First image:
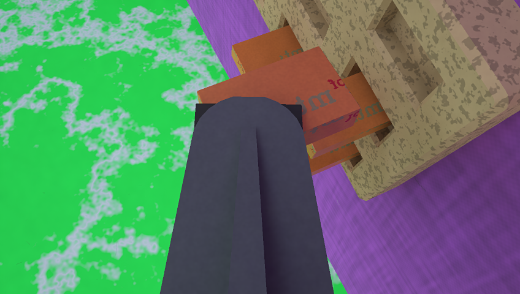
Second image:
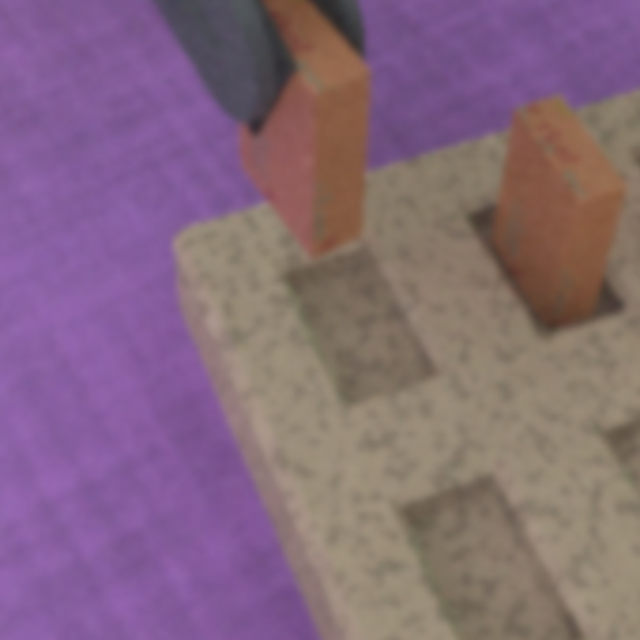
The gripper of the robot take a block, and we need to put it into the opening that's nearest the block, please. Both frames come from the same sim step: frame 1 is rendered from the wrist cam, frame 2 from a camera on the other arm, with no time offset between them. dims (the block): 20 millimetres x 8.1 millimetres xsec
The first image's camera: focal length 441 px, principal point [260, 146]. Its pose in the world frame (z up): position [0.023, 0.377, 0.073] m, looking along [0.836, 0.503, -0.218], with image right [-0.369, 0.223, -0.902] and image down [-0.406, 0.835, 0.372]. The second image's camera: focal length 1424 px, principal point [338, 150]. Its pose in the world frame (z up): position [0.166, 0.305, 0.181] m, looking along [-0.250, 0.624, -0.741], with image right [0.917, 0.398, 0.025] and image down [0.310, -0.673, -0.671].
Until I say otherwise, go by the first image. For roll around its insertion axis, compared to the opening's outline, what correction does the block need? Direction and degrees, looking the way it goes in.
Clockwise 9°
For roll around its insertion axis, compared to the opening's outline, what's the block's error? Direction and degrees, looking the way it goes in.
Counterclockwise 9°
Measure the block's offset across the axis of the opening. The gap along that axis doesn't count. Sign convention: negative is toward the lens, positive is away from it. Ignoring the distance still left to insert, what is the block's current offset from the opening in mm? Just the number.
-9.3
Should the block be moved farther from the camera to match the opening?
Yes
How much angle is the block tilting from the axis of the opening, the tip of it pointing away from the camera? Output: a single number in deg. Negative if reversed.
0
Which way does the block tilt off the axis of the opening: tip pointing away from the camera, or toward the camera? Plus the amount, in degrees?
0°
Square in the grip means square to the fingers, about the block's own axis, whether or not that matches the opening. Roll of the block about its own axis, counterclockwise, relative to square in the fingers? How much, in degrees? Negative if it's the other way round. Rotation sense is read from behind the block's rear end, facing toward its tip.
0
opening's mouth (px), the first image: [402, 54]
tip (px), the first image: [336, 85]
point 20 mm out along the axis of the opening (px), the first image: [340, 78]
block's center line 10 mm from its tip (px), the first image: [300, 99]
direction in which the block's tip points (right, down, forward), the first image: [0.90, -0.37, 0.22]
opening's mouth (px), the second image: [359, 315]
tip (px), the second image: [299, 201]
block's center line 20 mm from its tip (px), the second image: [300, 103]
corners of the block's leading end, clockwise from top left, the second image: [240, 167], [288, 146], [361, 238], [312, 261]
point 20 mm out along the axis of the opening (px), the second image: [364, 234]
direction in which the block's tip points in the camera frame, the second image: [-0.03, 0.67, 0.74]
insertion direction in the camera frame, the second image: [-0.03, 0.67, 0.74]
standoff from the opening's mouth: 26.1 mm
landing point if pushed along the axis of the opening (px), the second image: [299, 310]
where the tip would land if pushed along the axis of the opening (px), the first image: [423, 51]
